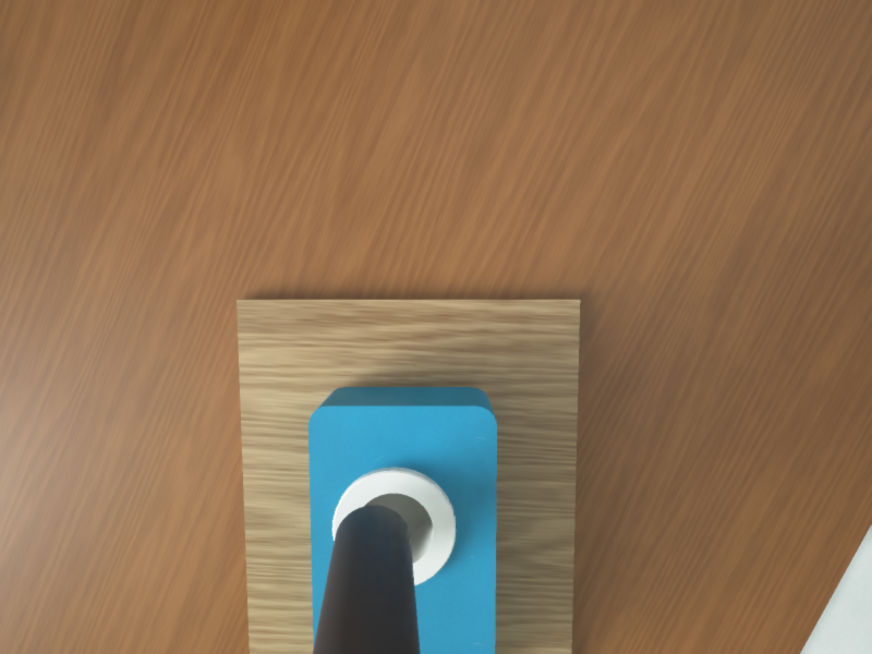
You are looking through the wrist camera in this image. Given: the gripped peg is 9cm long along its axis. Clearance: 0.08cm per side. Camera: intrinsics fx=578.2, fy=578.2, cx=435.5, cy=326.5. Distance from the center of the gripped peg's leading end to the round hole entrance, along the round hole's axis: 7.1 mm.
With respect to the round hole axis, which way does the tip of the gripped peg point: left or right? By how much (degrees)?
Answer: 6 deg left
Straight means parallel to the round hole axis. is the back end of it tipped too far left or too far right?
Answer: right
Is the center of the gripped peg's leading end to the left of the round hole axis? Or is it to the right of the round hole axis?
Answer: Left
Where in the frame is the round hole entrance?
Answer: [394, 530]
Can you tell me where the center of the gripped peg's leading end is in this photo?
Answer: [372, 541]
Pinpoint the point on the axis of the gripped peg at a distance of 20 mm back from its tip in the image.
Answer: [370, 582]
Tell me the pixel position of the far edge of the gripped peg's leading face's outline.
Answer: [364, 576]
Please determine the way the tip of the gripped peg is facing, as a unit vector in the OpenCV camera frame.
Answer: [-0.08, -0.11, 0.99]
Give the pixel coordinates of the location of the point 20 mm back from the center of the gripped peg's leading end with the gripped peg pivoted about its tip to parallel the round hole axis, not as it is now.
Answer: [362, 582]
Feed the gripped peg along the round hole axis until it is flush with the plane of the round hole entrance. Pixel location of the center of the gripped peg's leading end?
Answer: [376, 529]
